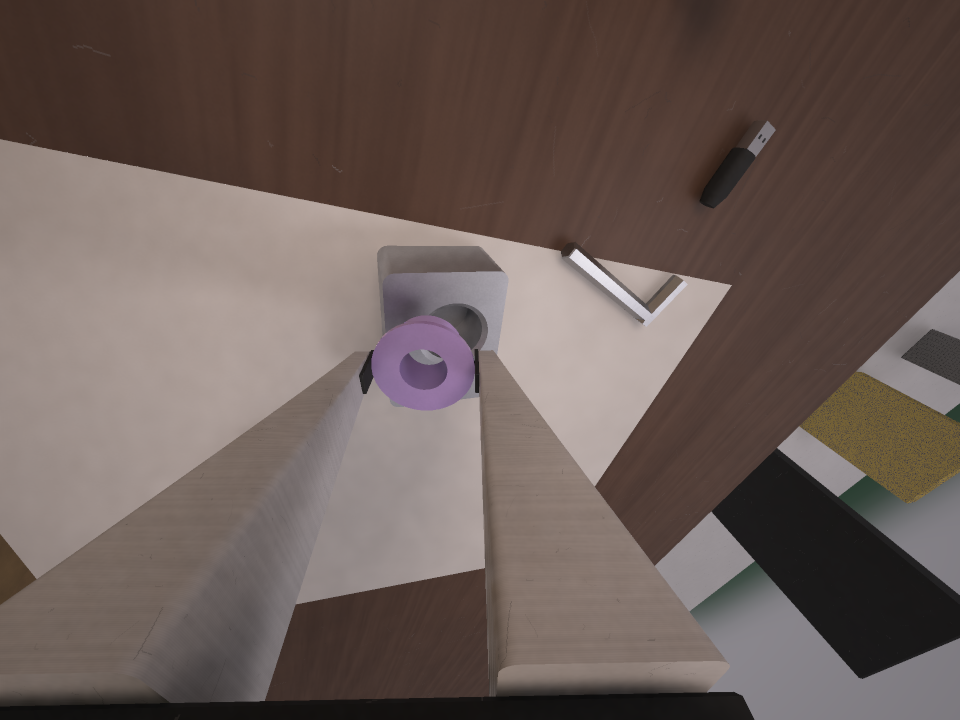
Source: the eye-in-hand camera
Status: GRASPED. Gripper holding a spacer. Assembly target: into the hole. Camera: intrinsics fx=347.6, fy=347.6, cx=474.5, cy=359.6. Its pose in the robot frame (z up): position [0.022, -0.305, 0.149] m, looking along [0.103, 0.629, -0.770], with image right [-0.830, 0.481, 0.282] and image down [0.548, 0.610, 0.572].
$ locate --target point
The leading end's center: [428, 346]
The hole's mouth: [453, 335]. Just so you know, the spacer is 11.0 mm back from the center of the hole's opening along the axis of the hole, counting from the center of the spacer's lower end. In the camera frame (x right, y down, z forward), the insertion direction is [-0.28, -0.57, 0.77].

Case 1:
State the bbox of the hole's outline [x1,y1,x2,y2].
[423, 308, 483, 361]

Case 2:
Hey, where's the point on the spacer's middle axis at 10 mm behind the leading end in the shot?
[425, 360]

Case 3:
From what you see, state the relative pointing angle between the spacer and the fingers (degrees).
0 degrees

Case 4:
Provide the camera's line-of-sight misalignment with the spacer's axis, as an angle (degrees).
30 degrees

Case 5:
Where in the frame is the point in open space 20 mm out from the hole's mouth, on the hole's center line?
[466, 364]

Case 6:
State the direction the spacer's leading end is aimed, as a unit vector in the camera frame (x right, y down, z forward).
[-0.01, -0.52, 0.86]

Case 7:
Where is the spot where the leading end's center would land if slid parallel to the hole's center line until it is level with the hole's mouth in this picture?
[423, 331]

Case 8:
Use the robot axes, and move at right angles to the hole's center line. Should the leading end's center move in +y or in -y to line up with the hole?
+y

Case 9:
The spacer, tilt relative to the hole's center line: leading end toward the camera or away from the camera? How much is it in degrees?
Away, 9 degrees

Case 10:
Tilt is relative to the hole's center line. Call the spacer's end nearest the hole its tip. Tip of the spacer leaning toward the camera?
No

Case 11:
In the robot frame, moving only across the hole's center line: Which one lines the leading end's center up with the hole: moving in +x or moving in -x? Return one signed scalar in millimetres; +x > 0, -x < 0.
-8.5

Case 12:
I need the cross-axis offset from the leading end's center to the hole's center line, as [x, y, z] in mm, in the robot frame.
[-8.5, 9.8, 0.0]

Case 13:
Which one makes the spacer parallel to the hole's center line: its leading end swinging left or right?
Left

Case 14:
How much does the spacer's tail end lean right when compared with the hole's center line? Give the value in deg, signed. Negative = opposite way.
-14

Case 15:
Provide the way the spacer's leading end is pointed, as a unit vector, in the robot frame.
[-0.18, 0.22, -0.96]

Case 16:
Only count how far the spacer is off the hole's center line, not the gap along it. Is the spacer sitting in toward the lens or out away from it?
in

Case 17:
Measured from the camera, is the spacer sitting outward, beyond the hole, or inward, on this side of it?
Inward
